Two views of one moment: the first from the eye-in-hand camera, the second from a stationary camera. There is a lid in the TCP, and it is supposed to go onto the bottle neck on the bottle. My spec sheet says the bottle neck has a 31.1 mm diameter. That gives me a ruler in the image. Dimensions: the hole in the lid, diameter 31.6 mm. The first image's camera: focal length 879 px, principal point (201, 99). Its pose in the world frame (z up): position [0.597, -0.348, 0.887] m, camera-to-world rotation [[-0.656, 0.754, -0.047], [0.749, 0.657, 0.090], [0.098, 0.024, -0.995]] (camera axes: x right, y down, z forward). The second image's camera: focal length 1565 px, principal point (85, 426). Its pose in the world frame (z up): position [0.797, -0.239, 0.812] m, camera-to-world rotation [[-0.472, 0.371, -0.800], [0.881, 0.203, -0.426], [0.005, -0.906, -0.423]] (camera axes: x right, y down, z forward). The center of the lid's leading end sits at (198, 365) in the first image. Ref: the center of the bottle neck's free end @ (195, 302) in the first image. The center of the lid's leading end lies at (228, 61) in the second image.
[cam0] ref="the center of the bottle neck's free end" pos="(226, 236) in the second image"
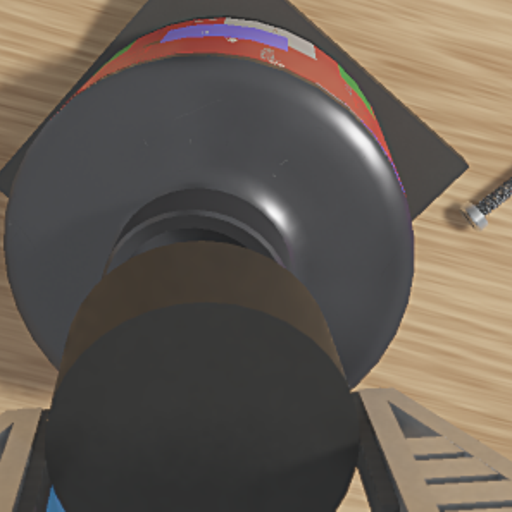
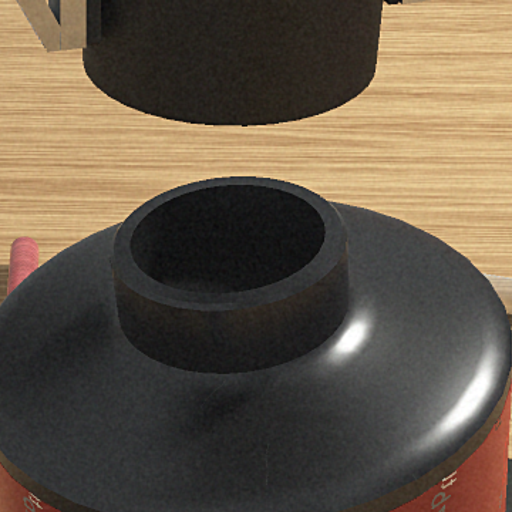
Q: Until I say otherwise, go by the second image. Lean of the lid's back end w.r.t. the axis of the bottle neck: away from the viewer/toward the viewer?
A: away
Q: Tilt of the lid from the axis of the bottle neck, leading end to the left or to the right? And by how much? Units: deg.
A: left, 7°
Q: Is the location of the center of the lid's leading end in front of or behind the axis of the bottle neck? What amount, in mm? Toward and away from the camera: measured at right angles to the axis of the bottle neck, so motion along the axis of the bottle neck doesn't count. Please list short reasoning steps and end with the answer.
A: The second image: leading end at (228, 61), bottle neck at (226, 236)
The first image: leading end at (198, 365), bottle neck at (195, 302)
Let g be the gap along the axis, d the offset away from the second image's camera, and s the offset to the right in the second image
s ≈ 2.1 mm
In the second image it looks 21.3 mm out along the axis: 0.84 g + 0.55 d = 21.3
In the first image it looks 7.9 mm out along the axis: 0.46 g - 0.88 d + 0.07 s = 7.9
Solving: g = 23.2 mm, d = 3.3 mm
=> behind, 3.3 mm
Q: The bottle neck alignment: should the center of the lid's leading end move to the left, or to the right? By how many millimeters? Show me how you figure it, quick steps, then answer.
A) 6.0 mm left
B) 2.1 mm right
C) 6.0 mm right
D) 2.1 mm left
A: Leading end at (228, 61), bottle neck at (226, 236)
Gap along the axis ≈ 23.3 mm
Pushed straight on, it lands at (241, 221)
Its miss has a component of 15.7 px to the right
Scale that way ≈ 7.64 px/mm
Offset = 15.7 / 7.64 = 2.1 mm
=> D
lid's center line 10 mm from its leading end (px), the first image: (201, 408)
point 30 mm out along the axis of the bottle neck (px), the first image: (171, 411)
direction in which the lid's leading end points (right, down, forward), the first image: [-0.03, -0.23, 0.97]
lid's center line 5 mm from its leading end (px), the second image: (230, 22)
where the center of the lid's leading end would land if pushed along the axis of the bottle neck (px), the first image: (213, 287)
